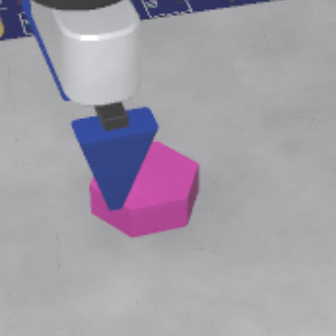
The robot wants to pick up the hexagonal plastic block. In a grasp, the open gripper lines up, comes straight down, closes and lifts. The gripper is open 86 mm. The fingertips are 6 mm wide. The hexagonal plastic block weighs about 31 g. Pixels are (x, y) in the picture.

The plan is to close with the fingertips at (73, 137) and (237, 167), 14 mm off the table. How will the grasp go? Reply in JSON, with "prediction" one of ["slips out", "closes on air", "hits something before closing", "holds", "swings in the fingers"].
{"prediction": "slips out"}
